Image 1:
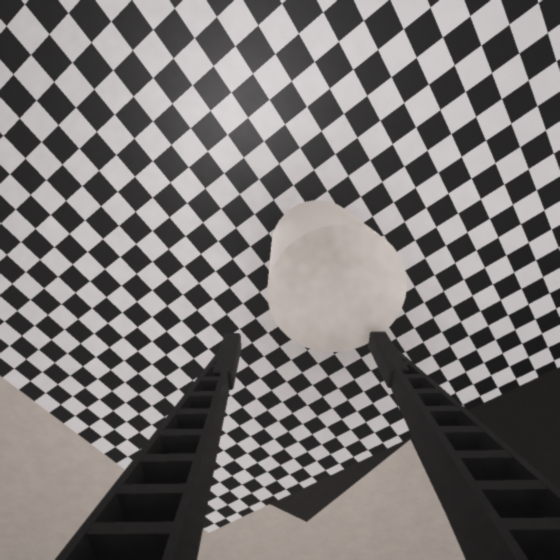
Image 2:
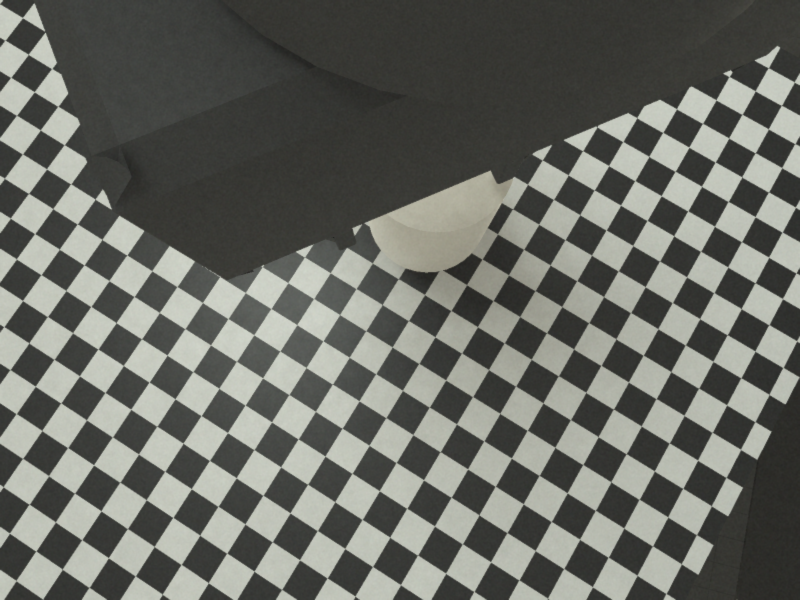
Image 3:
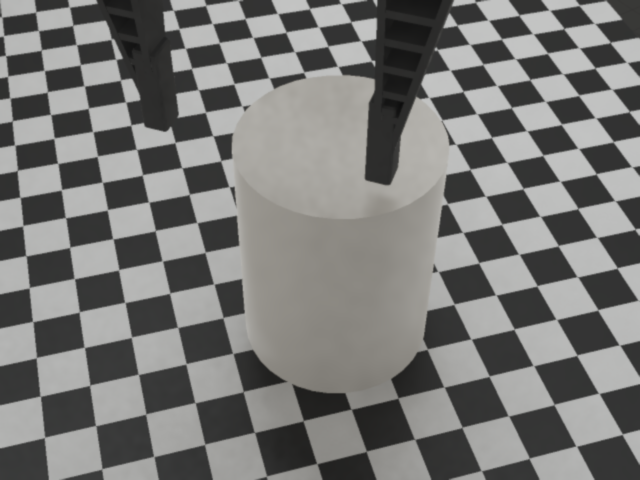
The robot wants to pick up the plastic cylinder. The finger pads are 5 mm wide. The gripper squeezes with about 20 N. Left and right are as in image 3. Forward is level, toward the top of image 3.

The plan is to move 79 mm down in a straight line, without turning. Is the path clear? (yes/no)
no
